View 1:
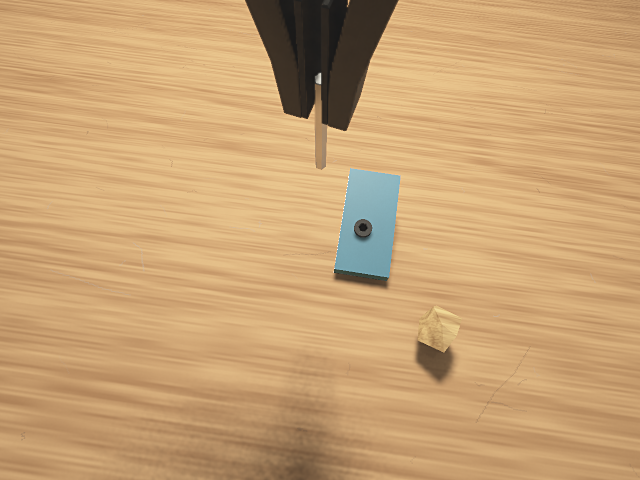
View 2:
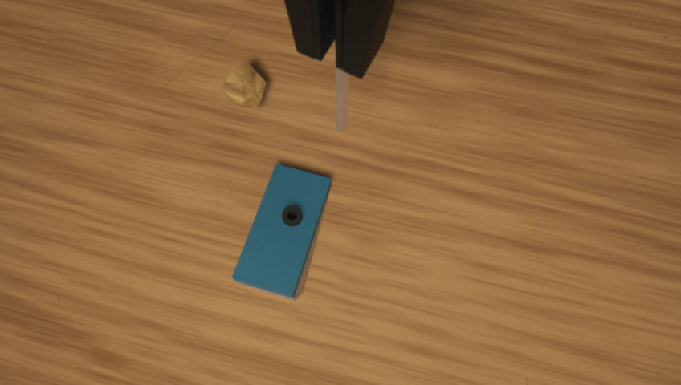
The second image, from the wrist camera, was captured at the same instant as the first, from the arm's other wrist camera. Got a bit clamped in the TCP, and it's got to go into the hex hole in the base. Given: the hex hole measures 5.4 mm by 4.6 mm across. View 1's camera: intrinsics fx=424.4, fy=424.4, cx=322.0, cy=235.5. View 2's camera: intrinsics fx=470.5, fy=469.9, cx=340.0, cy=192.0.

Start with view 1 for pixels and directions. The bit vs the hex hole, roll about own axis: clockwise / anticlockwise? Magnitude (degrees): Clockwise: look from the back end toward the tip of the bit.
Can't tell exactly from this view: somewhere between 31.0 degrees clockwise and 1.0 degrees clockwise. I'd look again from closer, or from another side.
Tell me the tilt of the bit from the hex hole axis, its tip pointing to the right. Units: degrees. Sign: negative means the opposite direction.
-0.6
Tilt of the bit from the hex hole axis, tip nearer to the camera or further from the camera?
Further
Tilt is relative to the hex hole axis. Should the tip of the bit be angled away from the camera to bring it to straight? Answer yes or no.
no
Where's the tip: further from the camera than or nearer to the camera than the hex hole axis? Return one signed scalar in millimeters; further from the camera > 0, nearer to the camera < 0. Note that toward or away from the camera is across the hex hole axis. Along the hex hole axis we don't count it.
-8.5
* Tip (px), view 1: [320, 165]
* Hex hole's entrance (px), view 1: [363, 227]
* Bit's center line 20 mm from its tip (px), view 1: [320, 140]
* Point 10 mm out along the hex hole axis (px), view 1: [364, 221]
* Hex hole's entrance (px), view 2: [292, 214]
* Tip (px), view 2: [341, 127]
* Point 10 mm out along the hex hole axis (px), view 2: [290, 208]
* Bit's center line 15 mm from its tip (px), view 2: [341, 101]
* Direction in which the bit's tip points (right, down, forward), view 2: [0.00, 0.43, 0.90]
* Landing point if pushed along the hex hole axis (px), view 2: [341, 212]
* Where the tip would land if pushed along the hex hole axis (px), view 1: [320, 235]
